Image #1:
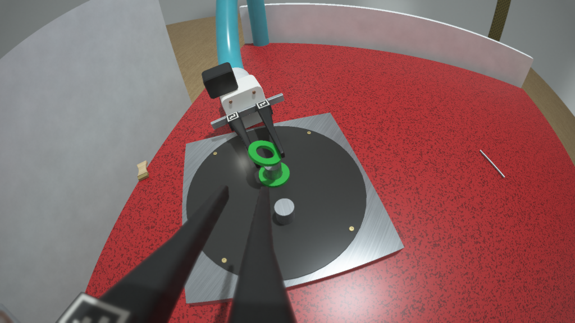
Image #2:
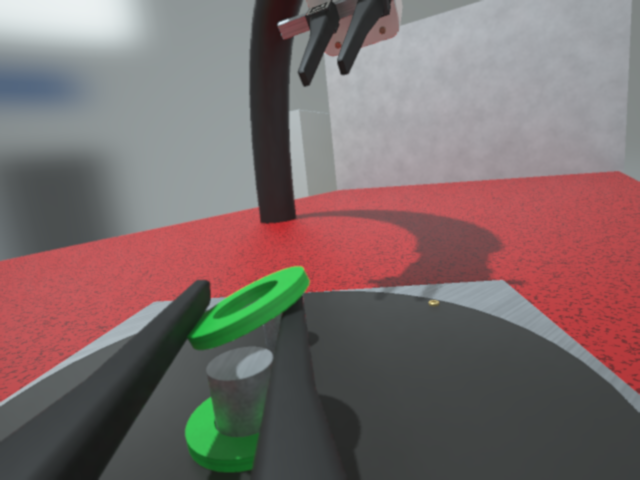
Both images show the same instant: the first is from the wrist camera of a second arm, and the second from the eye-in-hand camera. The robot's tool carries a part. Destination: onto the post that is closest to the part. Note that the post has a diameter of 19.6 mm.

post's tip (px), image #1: (272, 163)
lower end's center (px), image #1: (264, 154)
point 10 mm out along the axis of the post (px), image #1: (271, 158)
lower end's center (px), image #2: (252, 310)
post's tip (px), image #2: (240, 362)
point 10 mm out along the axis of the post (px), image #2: (235, 330)
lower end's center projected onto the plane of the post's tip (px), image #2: (260, 363)
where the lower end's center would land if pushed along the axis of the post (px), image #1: (266, 164)
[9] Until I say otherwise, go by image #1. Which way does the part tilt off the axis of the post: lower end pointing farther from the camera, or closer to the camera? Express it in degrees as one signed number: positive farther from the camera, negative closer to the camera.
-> -3
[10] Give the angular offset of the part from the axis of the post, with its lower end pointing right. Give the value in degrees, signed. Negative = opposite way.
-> -21
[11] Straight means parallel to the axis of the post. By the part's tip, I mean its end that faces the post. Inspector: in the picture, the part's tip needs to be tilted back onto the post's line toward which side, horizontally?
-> Right
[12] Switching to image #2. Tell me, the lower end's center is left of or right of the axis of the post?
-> right
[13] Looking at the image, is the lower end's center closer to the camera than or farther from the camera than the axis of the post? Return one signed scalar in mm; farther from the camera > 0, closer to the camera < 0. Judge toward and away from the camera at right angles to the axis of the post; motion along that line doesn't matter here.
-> -3.7
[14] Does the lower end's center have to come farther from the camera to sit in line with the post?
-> yes
